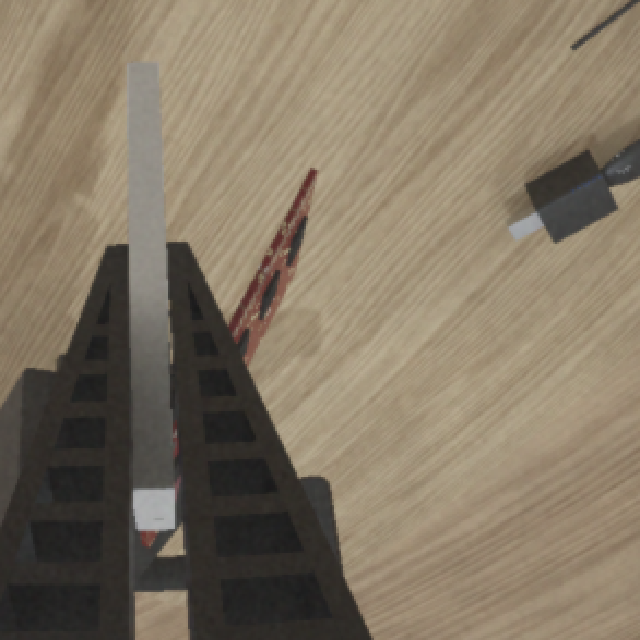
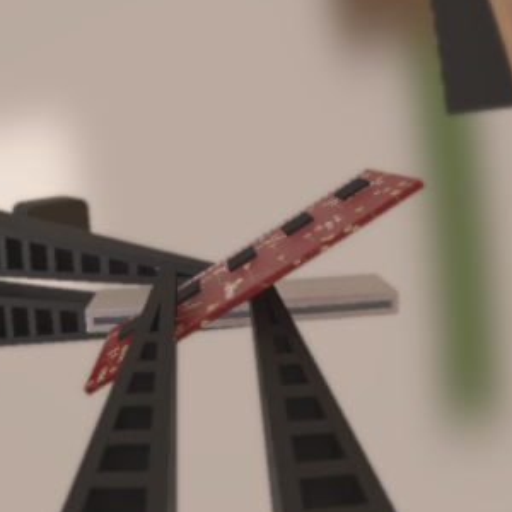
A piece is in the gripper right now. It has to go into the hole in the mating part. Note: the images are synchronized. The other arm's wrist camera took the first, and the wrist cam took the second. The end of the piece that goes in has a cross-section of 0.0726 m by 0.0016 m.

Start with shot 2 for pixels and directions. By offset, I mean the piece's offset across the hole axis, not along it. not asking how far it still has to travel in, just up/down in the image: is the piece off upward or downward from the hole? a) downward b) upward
b
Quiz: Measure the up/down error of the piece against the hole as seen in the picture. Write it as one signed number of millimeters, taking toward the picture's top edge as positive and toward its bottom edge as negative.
+15.0 mm
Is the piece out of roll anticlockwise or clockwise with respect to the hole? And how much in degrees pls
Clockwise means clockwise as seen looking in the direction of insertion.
29° anticlockwise
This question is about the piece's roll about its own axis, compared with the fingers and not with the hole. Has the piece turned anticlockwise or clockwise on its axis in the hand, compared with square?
Anticlockwise
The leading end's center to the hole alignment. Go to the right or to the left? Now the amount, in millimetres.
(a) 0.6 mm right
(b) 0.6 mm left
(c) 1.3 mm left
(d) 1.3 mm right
d
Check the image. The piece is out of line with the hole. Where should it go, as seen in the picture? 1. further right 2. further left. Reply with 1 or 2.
1
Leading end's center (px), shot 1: (237, 316)
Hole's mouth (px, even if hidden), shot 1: (151, 316)
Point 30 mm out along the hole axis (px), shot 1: (154, 382)
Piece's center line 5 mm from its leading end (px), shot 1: (235, 329)
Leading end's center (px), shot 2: (239, 252)
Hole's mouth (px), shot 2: (244, 314)
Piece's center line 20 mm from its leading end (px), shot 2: (245, 268)
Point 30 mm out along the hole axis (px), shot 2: (252, 351)
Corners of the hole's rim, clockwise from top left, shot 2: (98, 317), (387, 300), (387, 308), (99, 325)
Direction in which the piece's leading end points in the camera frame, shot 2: [-0.01, -0.12, 0.99]
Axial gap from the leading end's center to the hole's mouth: 0.4 mm
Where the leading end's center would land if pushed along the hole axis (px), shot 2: (239, 252)
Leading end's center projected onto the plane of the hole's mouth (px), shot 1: (237, 315)
